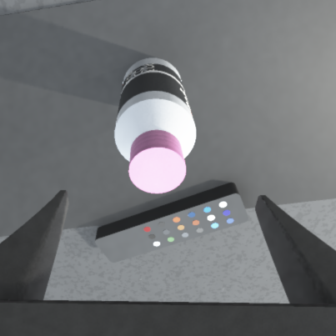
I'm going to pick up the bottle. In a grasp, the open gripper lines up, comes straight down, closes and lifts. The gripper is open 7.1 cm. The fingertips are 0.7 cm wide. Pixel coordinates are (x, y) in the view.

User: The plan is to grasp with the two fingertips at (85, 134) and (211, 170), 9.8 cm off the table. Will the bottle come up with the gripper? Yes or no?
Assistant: Yes
